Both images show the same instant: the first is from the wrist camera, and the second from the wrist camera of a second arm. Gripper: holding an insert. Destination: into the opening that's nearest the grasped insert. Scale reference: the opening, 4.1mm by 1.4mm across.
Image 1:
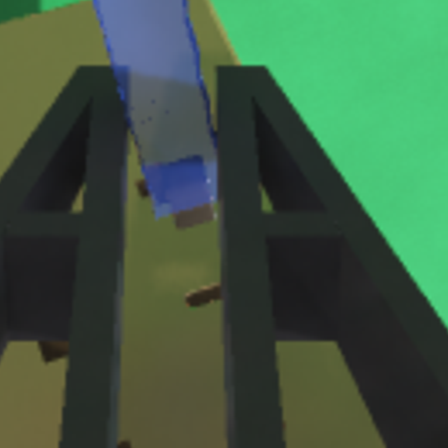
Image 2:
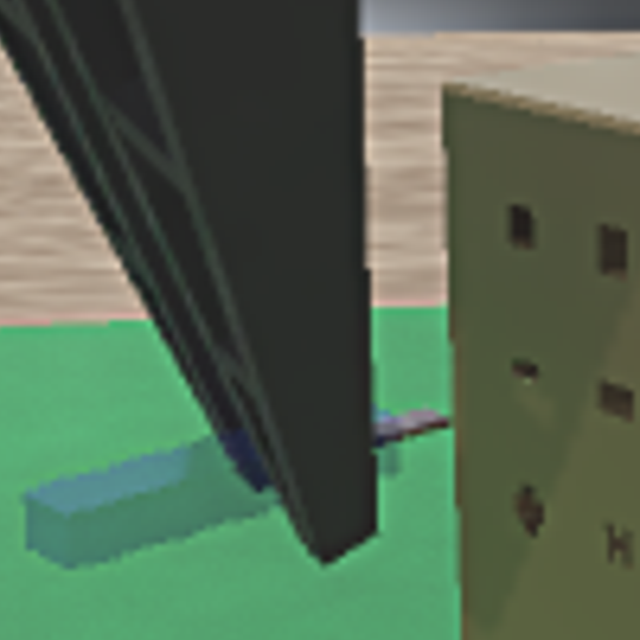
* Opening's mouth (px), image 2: (524, 370)
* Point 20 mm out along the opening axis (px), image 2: (325, 411)
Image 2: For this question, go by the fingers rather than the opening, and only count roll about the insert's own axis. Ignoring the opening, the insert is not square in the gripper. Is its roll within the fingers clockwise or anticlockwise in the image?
Anticlockwise
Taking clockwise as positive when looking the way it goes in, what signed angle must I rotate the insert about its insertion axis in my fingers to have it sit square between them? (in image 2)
14°
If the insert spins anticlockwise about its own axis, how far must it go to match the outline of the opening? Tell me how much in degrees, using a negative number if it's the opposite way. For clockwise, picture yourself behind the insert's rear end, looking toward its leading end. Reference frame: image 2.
6
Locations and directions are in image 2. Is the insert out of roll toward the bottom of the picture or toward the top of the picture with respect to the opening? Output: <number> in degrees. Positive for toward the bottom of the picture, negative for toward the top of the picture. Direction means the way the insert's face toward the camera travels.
6
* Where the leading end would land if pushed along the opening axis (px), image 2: (528, 397)
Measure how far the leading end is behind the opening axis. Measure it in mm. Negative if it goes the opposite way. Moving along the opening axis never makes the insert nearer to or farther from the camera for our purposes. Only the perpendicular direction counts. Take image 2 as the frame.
0
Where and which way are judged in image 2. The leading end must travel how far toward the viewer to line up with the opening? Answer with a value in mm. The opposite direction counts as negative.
0
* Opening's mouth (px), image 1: (207, 295)
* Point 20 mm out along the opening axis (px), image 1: (211, 176)
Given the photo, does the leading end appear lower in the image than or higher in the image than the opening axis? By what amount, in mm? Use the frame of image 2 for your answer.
Lower, 2 mm
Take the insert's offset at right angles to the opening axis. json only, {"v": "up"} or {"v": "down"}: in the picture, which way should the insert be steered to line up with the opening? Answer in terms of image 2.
{"v": "up"}
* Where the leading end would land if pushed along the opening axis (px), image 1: (194, 274)
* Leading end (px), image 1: (195, 221)
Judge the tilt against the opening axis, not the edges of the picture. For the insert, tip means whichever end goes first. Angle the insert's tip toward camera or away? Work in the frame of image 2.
toward
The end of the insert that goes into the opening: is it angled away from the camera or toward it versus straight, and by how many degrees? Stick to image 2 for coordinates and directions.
Away from the camera, 7°
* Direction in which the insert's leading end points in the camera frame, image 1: [0.13, 0.60, 0.79]
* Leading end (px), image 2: (436, 417)
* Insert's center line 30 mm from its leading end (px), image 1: (145, 24)
